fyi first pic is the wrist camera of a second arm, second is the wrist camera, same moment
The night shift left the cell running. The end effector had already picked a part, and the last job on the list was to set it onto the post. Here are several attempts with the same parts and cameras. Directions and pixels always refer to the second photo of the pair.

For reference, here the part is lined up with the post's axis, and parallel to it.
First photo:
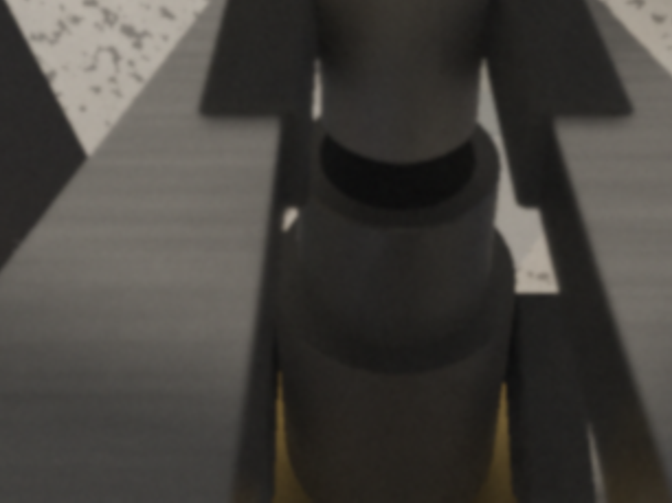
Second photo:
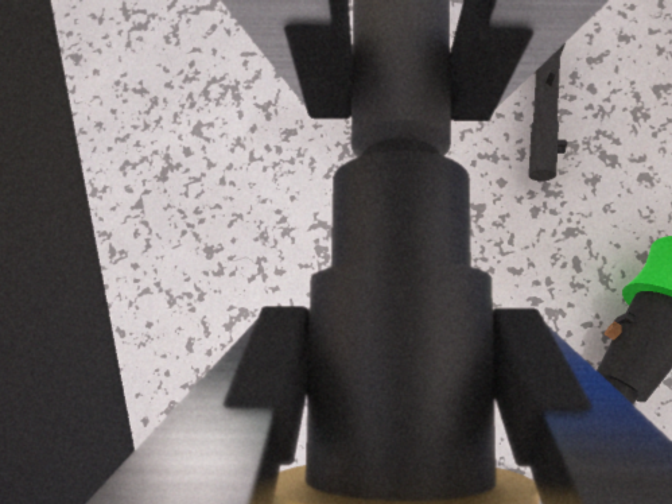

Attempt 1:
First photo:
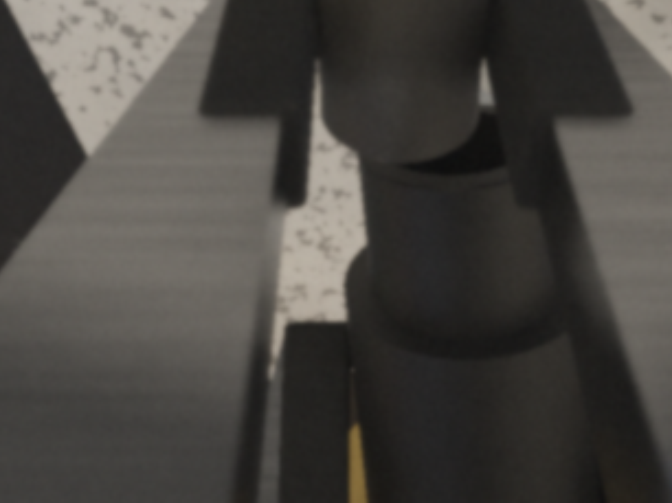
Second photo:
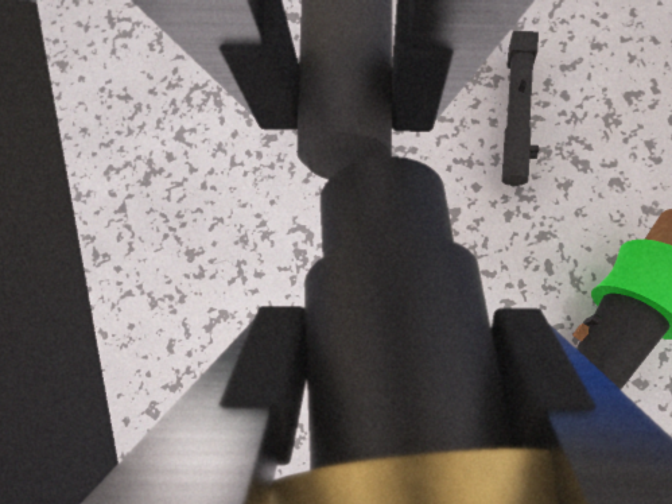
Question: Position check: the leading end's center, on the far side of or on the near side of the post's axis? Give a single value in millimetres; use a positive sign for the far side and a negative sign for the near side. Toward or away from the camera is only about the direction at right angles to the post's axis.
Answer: 2.9

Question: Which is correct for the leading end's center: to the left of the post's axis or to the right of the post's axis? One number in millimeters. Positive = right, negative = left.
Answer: 7.2

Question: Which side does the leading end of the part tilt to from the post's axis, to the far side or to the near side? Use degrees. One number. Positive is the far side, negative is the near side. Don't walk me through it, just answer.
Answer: 16
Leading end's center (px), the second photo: (382,199)
